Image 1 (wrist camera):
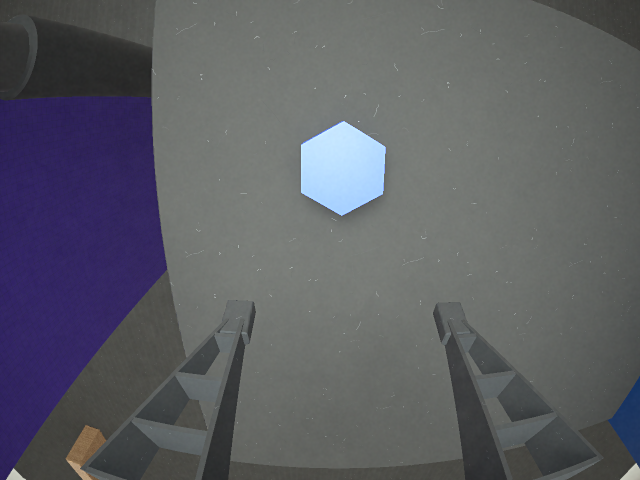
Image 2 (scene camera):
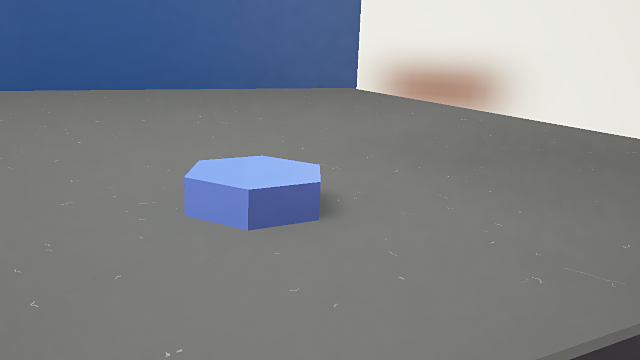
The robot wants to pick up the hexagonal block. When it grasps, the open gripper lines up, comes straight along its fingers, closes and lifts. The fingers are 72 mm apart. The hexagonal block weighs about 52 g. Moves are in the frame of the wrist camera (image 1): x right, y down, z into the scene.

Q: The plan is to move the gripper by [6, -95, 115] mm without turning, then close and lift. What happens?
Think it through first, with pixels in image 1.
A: Open fingertips: [294, 149] and [389, 151]
Their height above the table: 5 mm
Way in: clear.
The fingers overlap it by 14 mm from their tips.
Width at the pads: 60 mm
Once gripped, the pads press on it head-on.
Weight: about 52 g
Center of mass: [342, 167]
The pads can hold that.
Answer: It's held firmly, and lifts cleanly.

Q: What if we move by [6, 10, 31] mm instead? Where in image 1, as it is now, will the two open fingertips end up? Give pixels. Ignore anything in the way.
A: [279, 315] and [423, 315]

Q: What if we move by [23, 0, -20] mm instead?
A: [311, 319] and [507, 314]

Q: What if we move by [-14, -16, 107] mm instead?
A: [264, 254] and [365, 256]

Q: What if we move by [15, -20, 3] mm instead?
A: [293, 256] and [465, 258]

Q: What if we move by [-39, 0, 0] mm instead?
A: [166, 302] and [338, 310]

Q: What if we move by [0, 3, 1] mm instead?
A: [255, 313] and [433, 315]

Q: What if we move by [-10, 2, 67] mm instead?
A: [260, 288] and [380, 290]

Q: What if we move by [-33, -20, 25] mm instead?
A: [198, 252] and [349, 255]
